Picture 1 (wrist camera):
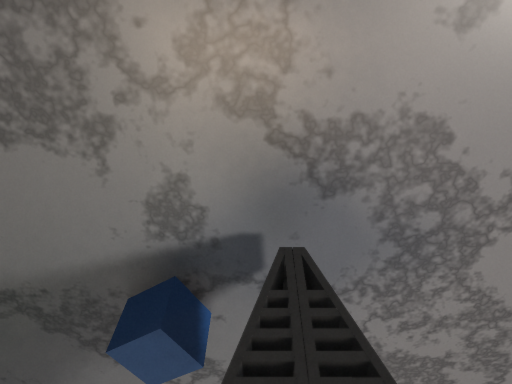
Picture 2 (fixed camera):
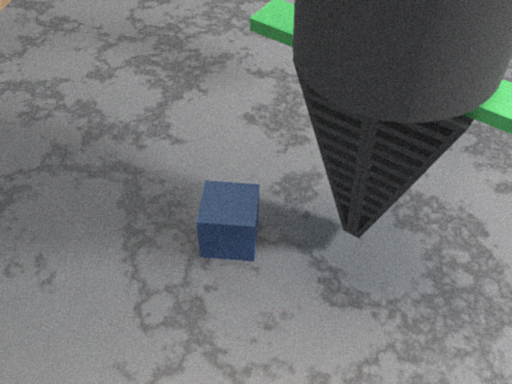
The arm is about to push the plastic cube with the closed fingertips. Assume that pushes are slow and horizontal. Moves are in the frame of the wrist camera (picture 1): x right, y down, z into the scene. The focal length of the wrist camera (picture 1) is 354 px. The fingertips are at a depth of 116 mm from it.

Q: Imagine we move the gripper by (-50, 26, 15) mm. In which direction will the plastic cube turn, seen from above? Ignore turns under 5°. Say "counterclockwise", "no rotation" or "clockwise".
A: counterclockwise
